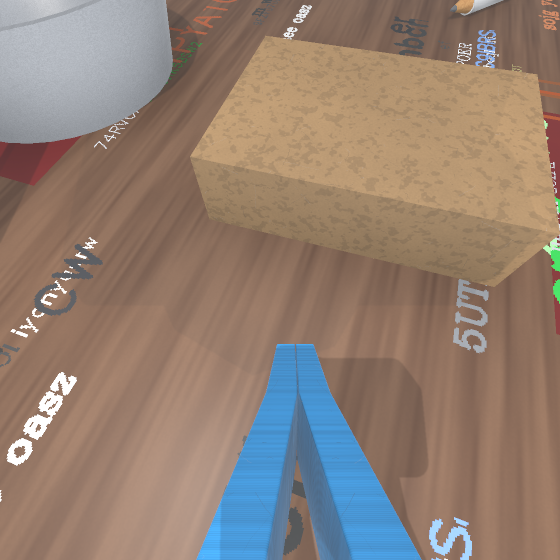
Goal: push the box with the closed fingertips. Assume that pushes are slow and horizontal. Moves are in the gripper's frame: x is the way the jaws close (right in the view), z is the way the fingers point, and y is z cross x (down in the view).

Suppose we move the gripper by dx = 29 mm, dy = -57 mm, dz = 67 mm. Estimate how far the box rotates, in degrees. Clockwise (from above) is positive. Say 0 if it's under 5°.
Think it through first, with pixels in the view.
The push goes from (294, 375) to (361, 159).
In the view, it goes mostly up.
The center of mass is at (368, 148). Projected to the push's height, it's at (374, 129).
The push's line passes through the center of mass.
Pushing up, through the center of mass, slides it with almost no turn.
Answer: 0

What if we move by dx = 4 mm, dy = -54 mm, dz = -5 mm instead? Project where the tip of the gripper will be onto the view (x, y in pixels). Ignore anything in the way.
(319, 177)
